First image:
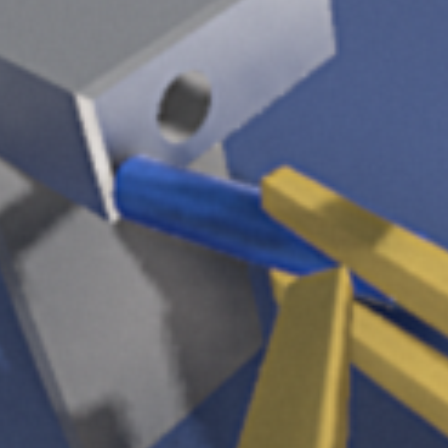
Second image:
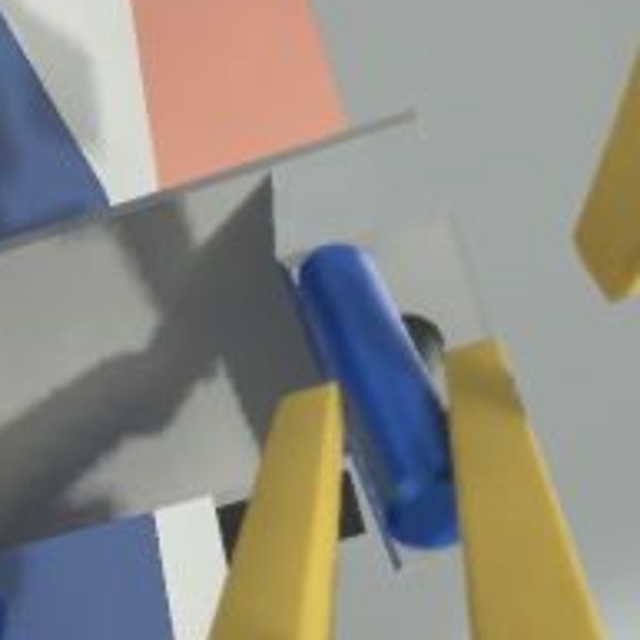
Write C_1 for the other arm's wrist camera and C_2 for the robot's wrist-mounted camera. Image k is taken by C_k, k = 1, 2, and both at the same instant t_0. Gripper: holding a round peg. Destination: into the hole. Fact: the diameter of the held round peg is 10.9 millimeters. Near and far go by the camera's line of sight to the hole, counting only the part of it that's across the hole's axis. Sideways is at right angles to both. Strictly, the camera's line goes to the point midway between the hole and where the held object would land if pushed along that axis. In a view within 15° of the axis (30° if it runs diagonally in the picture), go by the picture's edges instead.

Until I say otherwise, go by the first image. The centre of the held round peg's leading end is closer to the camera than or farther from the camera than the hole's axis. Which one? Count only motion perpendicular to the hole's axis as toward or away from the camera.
closer

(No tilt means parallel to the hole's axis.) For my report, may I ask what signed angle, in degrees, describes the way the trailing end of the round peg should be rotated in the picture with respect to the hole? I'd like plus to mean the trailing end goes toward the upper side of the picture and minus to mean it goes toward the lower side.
-8°

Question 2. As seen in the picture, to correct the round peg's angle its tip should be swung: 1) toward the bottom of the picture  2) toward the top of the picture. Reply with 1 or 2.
2
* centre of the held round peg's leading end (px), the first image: (130, 186)
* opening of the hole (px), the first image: (185, 106)
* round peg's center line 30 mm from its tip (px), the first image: (274, 231)
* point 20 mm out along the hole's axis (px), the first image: (273, 146)
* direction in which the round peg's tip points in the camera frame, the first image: [-0.82, -0.11, 0.55]
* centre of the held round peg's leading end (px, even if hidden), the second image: (333, 275)
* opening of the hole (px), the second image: (402, 352)
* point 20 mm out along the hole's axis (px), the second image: (420, 422)
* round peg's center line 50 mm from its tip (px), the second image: (427, 487)
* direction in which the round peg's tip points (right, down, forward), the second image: [-0.22, -0.30, 0.93]
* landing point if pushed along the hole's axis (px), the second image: (333, 269)
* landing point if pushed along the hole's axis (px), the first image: (123, 182)

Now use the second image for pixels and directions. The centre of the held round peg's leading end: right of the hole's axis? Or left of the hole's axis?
left

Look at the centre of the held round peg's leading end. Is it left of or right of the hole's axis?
left
